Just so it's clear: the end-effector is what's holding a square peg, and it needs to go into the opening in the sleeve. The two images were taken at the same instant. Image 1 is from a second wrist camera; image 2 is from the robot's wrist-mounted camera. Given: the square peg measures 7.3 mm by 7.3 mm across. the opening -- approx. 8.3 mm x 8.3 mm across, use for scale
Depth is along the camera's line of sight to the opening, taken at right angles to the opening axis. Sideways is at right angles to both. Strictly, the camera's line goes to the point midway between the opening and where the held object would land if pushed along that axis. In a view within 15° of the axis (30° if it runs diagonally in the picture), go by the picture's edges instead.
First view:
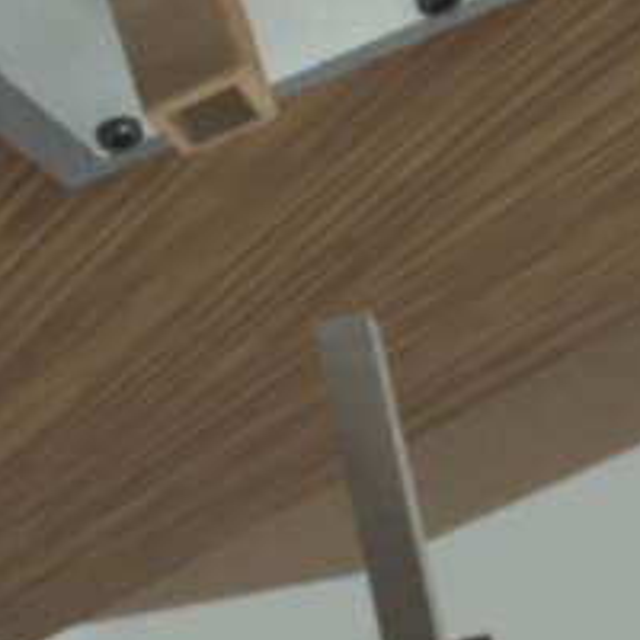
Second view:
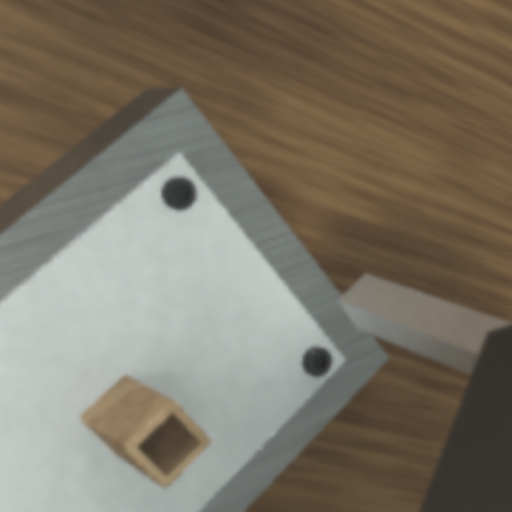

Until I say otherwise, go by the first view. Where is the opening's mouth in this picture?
(213, 116)
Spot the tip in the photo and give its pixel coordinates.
(346, 323)
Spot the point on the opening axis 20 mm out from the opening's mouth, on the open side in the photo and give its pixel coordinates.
(269, 292)
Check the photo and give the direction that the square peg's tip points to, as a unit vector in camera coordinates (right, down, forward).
[-0.21, -0.97, 0.09]
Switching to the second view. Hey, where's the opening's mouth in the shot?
(169, 444)
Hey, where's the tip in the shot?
(361, 300)
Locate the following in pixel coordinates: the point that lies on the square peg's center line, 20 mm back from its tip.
(428, 325)
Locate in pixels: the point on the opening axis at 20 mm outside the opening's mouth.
(217, 474)
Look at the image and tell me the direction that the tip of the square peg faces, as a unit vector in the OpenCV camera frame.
[-0.68, -0.20, 0.70]
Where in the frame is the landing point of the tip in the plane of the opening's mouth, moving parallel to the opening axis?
(326, 291)
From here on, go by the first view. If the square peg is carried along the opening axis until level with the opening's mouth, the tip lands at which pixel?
(318, 236)
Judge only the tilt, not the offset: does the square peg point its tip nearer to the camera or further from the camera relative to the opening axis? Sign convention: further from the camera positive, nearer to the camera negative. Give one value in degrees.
-1
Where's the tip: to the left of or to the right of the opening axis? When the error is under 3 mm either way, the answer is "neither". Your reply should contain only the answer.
Right
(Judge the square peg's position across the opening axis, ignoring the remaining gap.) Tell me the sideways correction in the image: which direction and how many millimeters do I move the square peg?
Left, 7.5 mm
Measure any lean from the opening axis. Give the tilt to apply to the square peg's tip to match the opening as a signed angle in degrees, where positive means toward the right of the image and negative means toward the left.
-6°
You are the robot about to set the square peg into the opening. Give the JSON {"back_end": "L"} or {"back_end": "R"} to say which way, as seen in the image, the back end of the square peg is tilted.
{"back_end": "L"}
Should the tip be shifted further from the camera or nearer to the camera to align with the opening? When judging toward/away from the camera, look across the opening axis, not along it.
Nearer
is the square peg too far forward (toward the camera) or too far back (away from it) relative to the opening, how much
too far back, 39.1 mm
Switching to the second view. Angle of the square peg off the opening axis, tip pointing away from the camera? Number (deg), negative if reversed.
-5
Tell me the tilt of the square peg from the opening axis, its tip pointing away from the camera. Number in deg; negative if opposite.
-5
